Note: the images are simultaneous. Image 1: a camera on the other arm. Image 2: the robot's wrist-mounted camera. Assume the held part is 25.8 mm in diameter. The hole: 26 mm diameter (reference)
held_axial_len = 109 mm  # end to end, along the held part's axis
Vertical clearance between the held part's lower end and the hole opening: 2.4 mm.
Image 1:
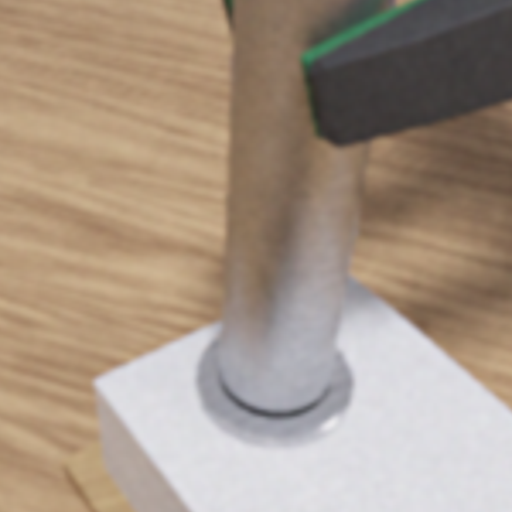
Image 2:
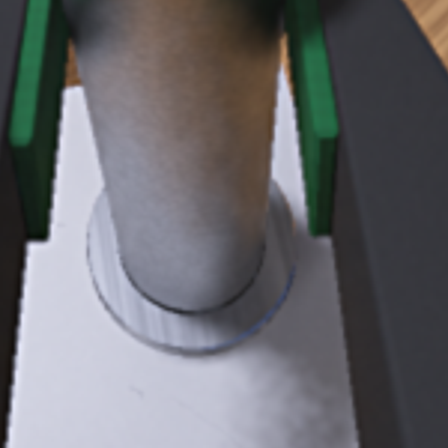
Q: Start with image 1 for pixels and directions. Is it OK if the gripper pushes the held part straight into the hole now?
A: Yes. It's lined up and straight, so slide it straight in.
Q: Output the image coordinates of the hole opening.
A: (274, 374)
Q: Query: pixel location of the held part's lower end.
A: (275, 367)
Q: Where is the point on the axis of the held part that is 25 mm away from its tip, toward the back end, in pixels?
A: (283, 288)
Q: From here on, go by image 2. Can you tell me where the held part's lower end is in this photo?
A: (191, 233)
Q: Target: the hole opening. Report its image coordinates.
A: (191, 237)
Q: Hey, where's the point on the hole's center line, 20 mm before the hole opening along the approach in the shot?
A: (188, 195)
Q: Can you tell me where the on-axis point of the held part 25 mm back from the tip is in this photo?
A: (187, 177)
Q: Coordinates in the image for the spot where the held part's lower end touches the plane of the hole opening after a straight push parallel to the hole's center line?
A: (191, 237)
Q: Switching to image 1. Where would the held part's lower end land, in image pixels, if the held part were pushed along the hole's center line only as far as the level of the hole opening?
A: (274, 374)
